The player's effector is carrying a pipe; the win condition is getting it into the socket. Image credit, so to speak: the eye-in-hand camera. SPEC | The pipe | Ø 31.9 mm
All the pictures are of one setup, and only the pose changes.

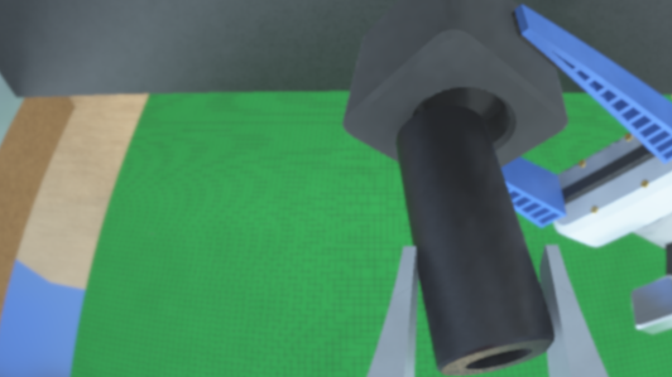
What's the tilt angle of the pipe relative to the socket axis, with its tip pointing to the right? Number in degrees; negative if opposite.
-12

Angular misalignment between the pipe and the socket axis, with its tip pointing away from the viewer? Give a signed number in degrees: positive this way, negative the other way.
0

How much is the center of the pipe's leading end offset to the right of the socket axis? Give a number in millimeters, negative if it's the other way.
-7.5

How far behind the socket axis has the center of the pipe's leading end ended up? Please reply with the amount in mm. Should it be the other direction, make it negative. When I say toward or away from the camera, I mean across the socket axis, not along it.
3.0

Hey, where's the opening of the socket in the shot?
[463, 125]

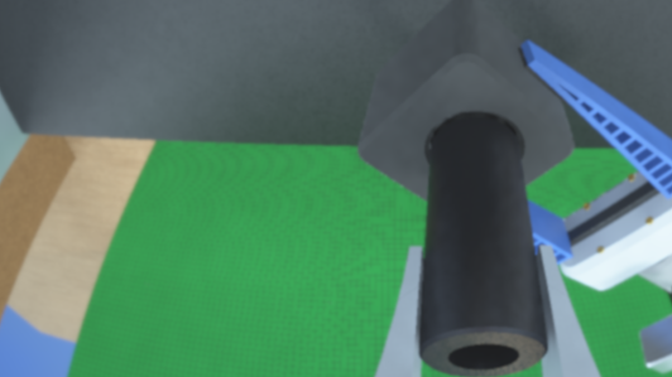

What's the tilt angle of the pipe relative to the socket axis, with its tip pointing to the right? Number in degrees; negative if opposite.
0

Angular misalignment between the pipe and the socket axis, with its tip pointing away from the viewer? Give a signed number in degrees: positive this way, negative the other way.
0

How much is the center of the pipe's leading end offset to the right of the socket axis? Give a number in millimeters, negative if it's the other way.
0.0

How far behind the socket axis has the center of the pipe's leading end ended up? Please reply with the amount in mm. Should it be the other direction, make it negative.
0.0

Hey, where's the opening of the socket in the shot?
[474, 150]

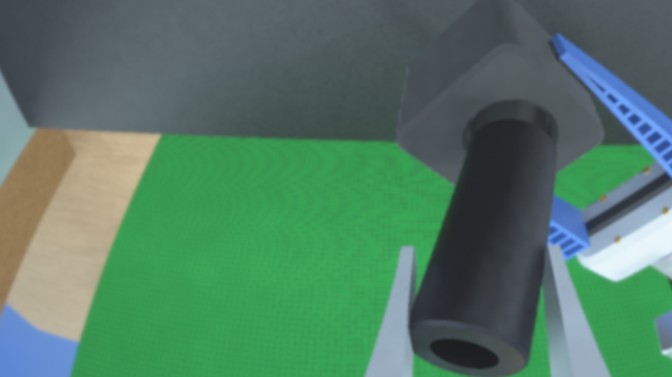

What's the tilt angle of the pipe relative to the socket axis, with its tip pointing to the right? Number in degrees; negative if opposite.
14

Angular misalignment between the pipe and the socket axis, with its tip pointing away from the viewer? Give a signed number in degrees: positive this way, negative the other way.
3

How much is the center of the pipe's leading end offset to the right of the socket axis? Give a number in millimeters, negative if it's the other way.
0.0

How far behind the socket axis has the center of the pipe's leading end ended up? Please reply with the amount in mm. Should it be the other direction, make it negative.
-0.1

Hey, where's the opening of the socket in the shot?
[510, 138]

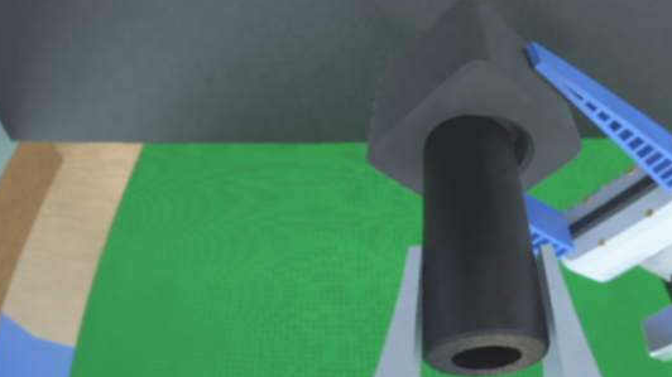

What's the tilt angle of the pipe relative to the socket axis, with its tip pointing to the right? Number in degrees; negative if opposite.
0

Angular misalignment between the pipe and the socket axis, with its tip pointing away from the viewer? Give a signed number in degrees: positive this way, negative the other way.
0

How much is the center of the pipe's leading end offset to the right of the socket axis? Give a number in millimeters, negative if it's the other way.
-5.5

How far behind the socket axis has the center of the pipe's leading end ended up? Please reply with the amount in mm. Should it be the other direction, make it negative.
-3.4

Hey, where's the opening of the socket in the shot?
[484, 154]

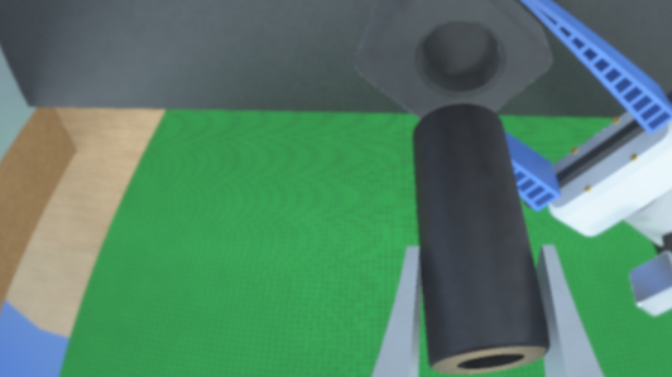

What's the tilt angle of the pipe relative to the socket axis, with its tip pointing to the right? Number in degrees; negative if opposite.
-6

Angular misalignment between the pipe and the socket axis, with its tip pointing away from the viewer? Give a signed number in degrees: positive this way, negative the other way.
-10

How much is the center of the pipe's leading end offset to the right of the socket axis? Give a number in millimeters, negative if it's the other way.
-1.1

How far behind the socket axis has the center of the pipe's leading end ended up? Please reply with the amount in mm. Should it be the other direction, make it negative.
10.1

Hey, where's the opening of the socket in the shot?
[460, 60]

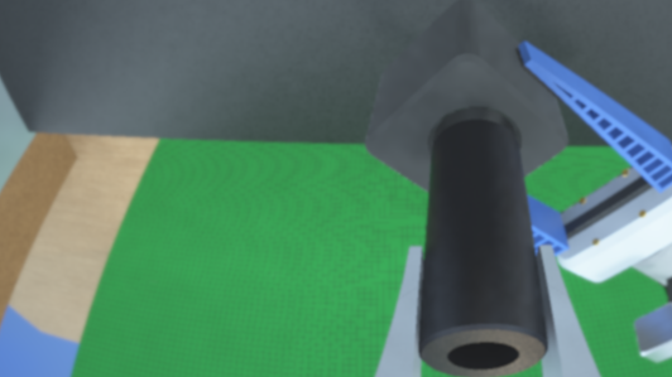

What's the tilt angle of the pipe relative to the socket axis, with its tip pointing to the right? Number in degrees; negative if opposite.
0

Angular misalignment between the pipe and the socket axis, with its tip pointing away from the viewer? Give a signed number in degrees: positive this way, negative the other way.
1

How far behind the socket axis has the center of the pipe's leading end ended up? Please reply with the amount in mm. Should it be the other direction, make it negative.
-4.5

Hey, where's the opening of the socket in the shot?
[474, 144]

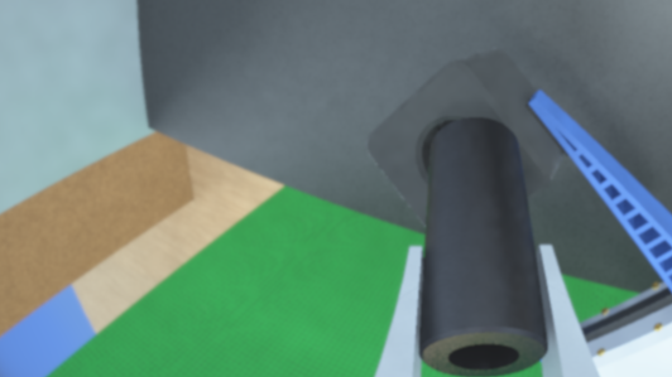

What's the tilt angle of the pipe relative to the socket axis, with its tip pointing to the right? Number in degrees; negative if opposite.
-21

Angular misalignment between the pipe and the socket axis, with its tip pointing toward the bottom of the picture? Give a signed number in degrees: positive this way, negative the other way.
-22

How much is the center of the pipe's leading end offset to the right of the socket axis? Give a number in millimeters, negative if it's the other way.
11.2

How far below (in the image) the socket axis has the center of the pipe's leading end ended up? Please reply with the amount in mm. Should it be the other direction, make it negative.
-8.1

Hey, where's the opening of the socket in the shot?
[456, 160]

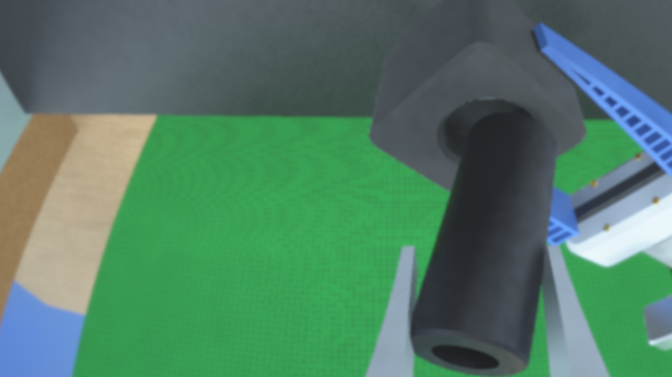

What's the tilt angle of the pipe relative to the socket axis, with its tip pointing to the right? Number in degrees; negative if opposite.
13

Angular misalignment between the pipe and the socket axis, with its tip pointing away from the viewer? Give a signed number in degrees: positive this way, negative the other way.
2

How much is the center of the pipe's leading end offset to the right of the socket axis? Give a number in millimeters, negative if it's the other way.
8.3

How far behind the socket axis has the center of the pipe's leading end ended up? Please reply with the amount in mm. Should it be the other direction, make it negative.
1.2

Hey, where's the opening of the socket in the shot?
[487, 137]
